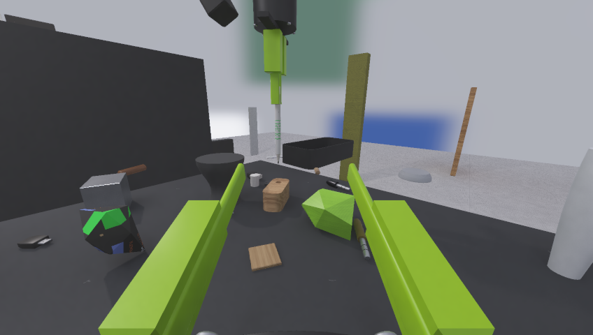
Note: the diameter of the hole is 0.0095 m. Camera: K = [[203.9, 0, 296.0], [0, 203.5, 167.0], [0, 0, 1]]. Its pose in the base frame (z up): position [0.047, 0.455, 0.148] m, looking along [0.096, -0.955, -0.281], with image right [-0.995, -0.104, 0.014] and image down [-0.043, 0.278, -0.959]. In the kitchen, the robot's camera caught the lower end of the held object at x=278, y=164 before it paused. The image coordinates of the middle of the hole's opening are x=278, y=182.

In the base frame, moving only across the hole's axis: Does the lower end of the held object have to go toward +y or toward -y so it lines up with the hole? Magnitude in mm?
Can't tell exactly from this view: probably between 4.0 mm -y and 14.0 mm +y. A closer look or another angle would help.
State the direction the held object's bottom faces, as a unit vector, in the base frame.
[0.00, 0.00, -1.00]
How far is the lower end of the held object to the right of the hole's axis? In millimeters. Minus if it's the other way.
-0.3
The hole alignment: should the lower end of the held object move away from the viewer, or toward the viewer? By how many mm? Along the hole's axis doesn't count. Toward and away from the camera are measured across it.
Hard to tell from this view: probably between 10.0 mm toward and 10.0 mm away. A closer look or another angle would help.
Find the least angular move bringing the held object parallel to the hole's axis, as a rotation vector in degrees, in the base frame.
[0, 0, 0]
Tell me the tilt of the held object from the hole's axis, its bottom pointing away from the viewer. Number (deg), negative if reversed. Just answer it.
-0.1
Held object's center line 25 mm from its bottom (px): x=278, y=148
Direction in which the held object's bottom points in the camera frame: [-0.01, 0.96, 0.28]
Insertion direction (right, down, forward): [-0.01, 0.96, 0.28]
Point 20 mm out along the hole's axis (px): x=278, y=170
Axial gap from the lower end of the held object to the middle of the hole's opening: 30.9 mm
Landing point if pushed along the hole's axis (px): x=278, y=182
